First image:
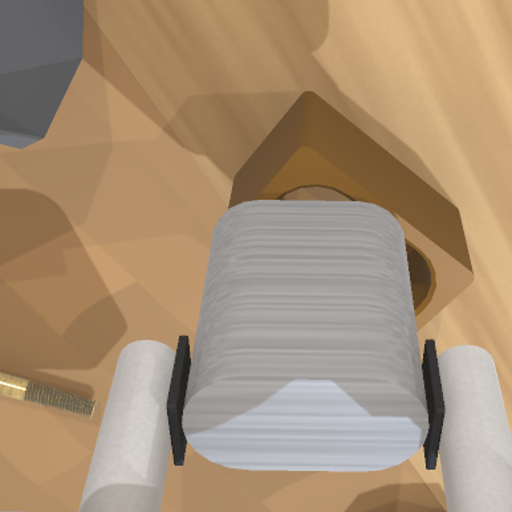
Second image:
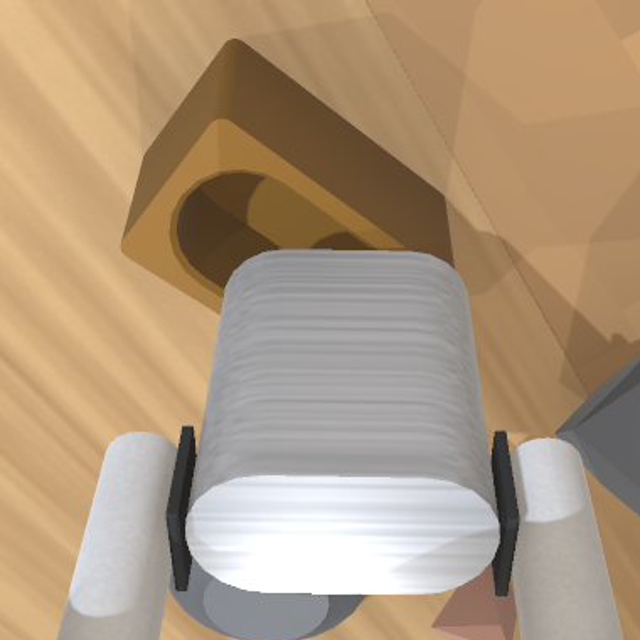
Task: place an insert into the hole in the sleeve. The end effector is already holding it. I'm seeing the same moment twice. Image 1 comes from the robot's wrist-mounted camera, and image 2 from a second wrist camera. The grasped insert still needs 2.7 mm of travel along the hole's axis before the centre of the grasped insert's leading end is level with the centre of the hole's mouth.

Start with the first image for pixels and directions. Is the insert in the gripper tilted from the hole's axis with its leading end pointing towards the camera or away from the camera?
towards
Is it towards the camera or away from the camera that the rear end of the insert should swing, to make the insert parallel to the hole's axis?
towards
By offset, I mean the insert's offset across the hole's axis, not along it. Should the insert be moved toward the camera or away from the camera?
away from the camera
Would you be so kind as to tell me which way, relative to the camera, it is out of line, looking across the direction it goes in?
Toward the camera
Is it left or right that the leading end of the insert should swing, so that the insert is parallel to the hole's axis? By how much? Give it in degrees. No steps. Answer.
right, 0.8°
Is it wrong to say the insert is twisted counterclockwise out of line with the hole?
No
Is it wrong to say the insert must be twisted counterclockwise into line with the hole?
Yes
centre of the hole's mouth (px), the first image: [349, 260]
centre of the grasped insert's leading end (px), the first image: [308, 245]
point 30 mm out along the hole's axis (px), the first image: [351, 346]
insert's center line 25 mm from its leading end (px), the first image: [307, 320]
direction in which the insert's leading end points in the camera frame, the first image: [0.01, -0.68, 0.74]
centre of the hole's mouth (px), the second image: [291, 269]
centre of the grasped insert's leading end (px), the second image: [346, 306]
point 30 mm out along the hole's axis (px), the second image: [285, 389]
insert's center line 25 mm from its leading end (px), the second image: [344, 402]
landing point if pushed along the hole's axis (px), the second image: [345, 297]
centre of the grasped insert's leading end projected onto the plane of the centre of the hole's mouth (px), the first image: [308, 238]
